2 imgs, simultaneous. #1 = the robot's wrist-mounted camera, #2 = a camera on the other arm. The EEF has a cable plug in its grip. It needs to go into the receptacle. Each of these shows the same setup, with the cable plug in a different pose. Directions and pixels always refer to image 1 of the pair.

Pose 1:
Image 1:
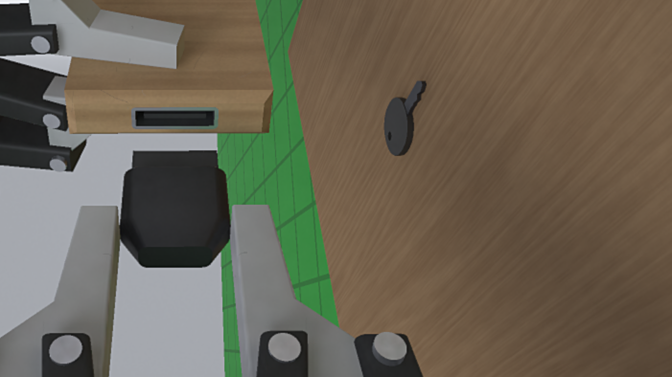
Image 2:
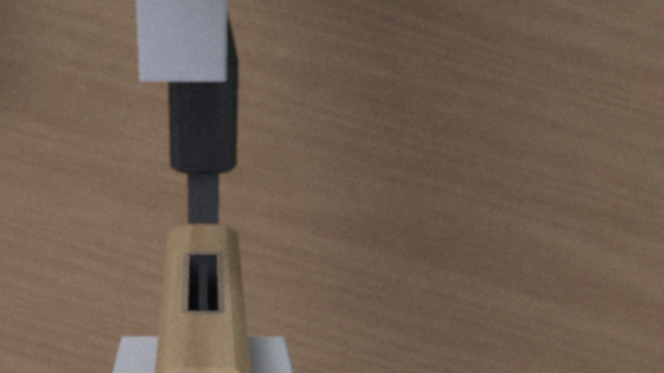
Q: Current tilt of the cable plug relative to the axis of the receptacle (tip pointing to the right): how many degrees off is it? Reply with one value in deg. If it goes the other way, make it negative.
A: 0
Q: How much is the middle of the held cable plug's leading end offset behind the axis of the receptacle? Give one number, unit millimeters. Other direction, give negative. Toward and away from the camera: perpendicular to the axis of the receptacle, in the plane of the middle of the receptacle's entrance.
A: 0.0
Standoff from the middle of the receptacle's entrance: 13.6 mm

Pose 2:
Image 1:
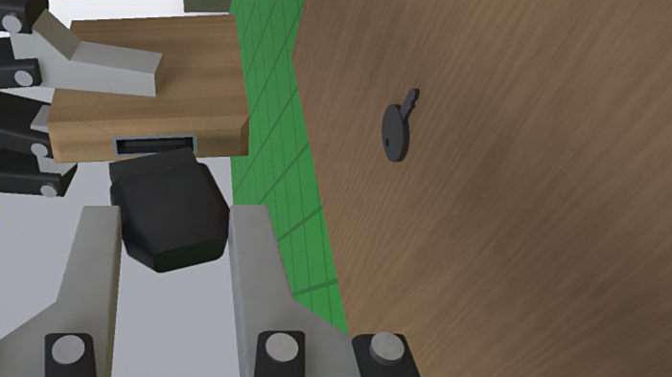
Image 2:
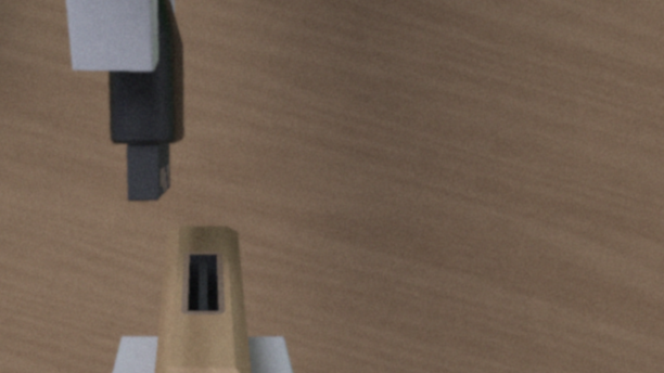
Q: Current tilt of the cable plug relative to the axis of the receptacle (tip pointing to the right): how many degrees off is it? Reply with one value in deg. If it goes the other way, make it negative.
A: -16
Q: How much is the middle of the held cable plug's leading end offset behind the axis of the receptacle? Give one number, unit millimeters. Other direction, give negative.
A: -7.6
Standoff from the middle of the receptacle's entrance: 14.5 mm

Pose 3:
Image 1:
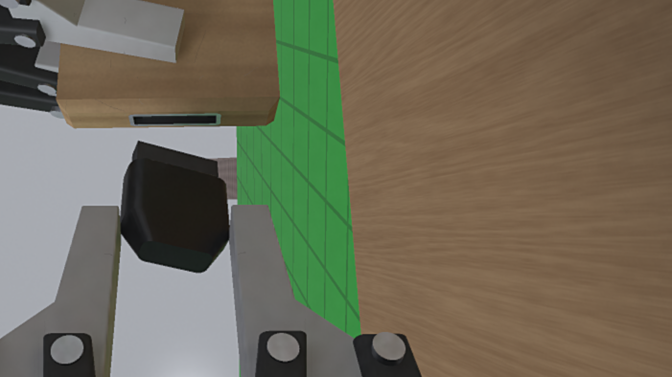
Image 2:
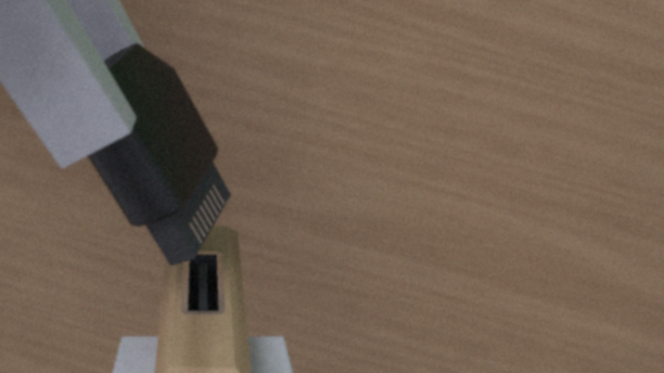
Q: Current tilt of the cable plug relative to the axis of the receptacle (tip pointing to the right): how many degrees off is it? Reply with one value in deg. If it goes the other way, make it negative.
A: 0
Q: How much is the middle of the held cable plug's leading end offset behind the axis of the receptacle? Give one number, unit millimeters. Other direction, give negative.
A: 0.0
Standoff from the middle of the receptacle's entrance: 8.8 mm

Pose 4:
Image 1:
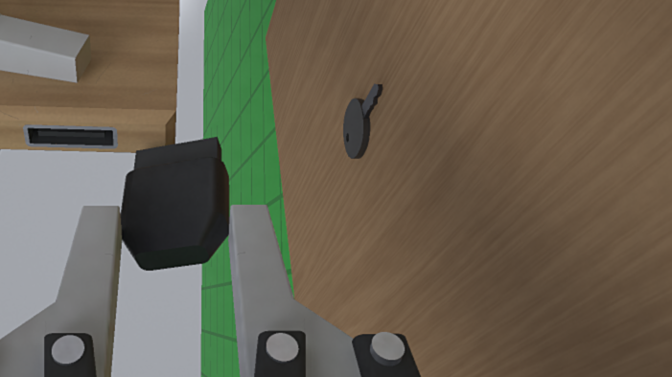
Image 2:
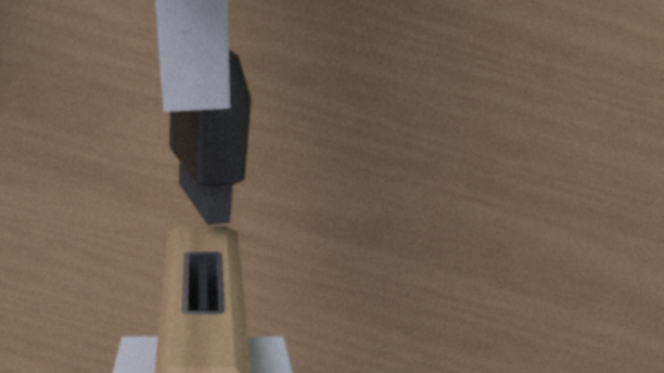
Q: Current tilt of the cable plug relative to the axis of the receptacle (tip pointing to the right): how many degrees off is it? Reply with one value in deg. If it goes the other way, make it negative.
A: 1
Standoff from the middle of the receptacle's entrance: 3.1 mm

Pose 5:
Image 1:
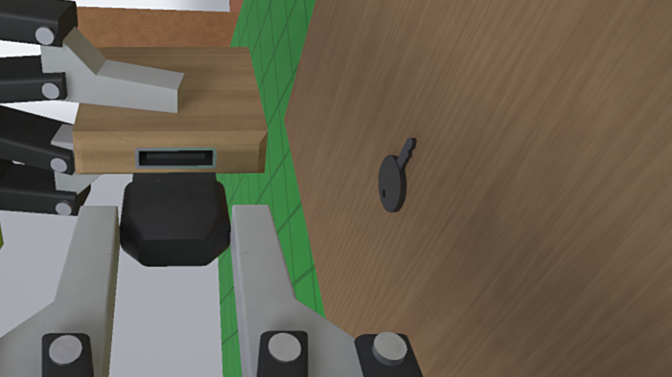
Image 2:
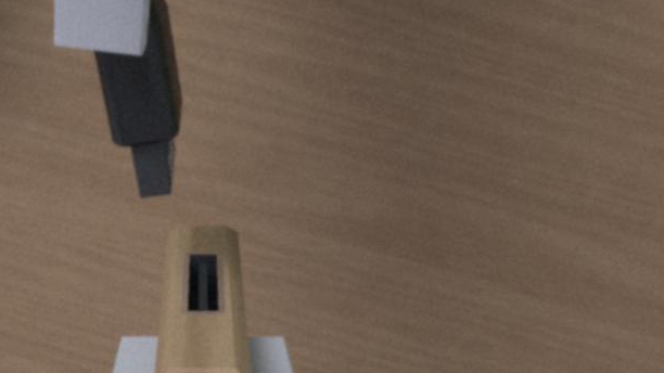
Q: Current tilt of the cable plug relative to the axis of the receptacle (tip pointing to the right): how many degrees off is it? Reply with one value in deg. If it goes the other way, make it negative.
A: 0
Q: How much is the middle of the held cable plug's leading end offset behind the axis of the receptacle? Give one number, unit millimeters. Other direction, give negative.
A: -6.3
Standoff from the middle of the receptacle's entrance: 17.8 mm

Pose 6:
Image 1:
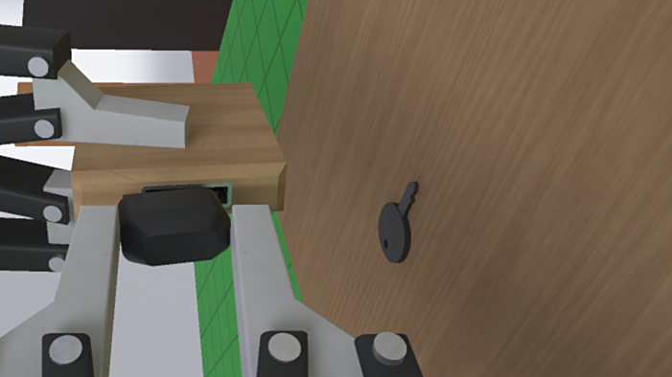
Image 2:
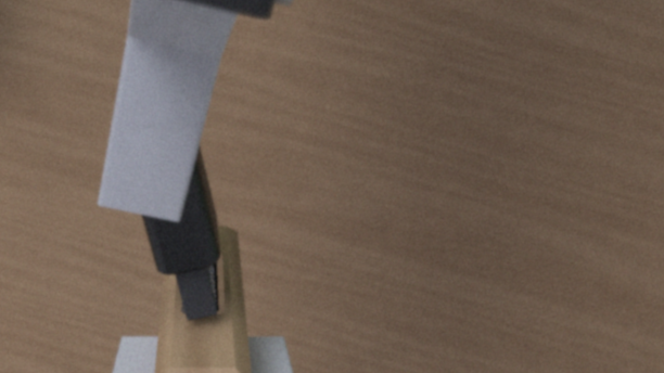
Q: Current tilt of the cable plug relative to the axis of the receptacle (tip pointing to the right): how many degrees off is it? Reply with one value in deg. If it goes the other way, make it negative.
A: -5
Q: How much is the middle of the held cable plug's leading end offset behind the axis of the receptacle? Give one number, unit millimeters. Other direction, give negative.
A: -0.8
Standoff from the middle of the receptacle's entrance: 1.2 mm
